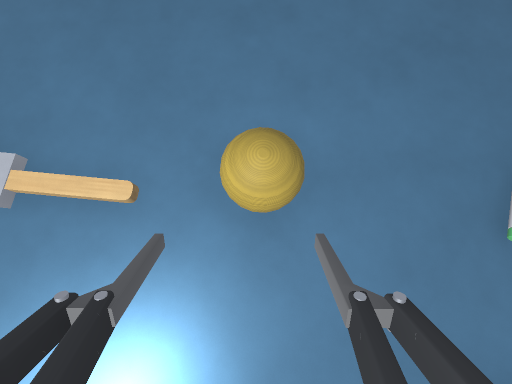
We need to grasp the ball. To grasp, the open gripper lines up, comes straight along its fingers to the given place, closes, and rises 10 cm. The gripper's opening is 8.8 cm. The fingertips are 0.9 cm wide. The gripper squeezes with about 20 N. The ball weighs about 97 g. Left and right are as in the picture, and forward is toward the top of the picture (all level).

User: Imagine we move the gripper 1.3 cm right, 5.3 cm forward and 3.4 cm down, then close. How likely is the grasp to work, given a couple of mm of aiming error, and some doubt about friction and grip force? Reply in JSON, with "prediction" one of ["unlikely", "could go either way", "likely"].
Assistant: {"prediction": "likely"}

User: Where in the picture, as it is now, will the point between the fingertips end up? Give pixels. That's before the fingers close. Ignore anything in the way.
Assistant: [259, 174]

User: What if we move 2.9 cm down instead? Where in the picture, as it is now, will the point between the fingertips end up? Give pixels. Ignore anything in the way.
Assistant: [242, 243]

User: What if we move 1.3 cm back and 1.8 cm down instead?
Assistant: [241, 263]

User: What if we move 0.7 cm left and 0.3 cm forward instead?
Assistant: [228, 235]

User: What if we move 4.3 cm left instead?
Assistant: [166, 240]
